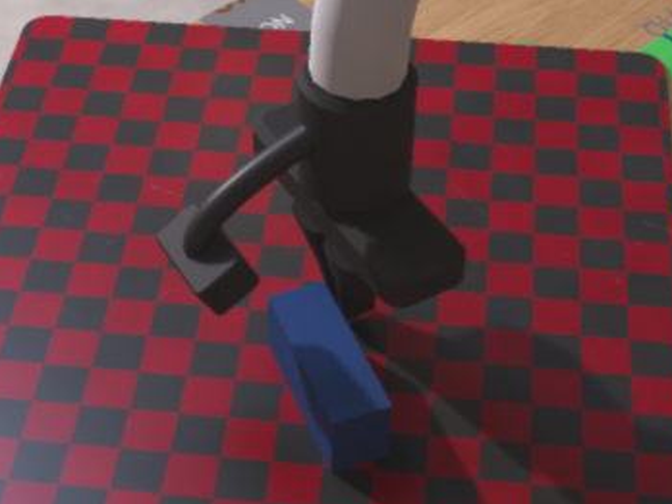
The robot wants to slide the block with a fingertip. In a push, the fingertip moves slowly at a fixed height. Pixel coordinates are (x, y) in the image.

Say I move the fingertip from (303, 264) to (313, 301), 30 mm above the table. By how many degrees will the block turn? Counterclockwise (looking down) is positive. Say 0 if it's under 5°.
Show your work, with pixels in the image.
In the image, it goes mostly down.
The center of mass is at (327, 374). Projected to the push's height, it's at (327, 359).
The push's line passes through the center of mass.
Pushing down, through the center of mass, slides it with almost no turn.
Answer: 0
